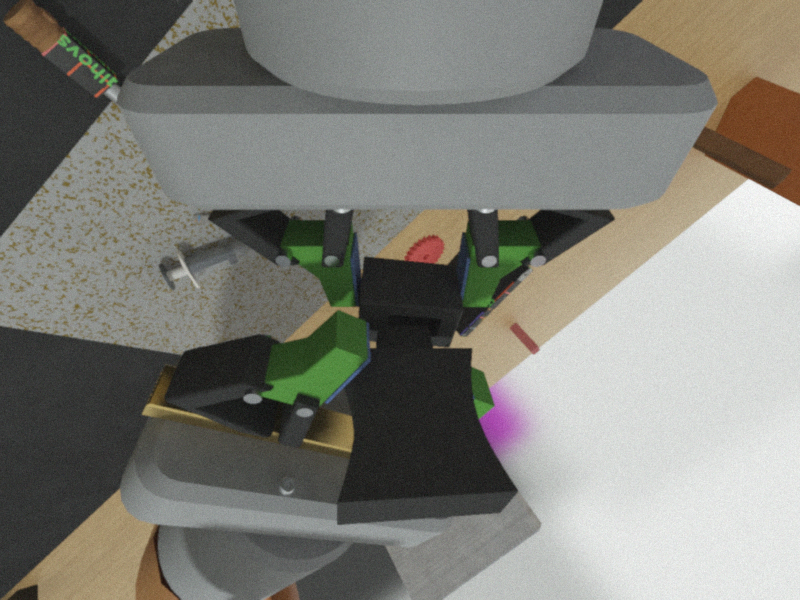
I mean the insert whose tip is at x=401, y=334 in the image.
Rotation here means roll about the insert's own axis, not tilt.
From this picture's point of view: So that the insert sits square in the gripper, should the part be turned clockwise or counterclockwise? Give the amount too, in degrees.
clockwise, 29.7°
